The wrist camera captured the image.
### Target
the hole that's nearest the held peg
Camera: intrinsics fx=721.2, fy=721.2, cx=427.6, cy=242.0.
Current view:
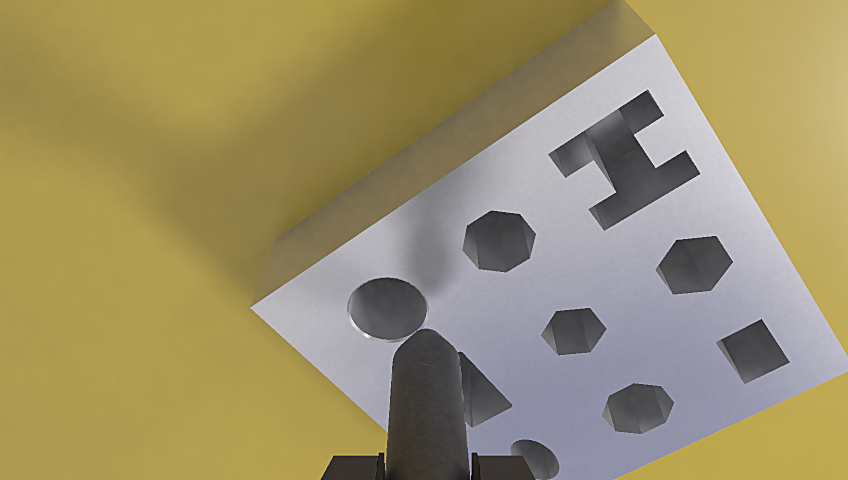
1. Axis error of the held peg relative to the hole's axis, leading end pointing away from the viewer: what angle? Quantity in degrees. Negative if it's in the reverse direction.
8

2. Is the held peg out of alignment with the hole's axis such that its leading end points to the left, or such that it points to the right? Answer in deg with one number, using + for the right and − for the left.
0

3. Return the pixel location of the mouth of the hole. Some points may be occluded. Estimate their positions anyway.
(388, 310)

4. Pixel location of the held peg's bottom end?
(426, 342)

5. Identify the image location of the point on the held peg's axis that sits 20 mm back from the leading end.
(426, 406)

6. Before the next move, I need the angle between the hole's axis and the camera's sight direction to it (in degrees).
37°

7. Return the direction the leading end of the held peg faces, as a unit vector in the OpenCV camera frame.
[-0.01, -0.41, 0.91]

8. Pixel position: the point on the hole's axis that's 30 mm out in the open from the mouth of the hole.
(378, 419)

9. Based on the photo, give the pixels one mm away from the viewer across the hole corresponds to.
3.9

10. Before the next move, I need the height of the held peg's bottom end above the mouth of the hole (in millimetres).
9.7 mm

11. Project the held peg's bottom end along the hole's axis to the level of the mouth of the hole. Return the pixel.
(426, 311)

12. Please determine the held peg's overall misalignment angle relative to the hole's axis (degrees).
8°
